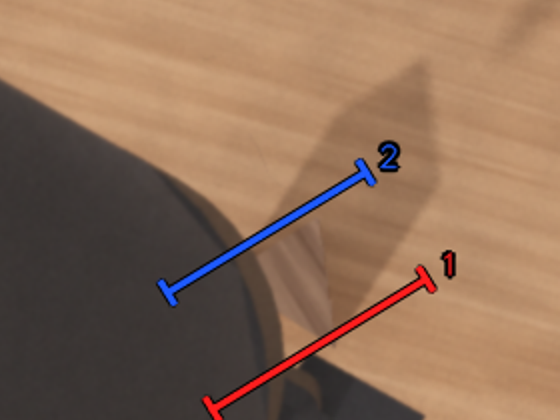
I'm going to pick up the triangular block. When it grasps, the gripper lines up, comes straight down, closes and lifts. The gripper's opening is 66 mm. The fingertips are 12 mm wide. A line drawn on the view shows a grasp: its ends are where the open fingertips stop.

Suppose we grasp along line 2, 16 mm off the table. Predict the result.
It's held firmly, and lifts cleanly.
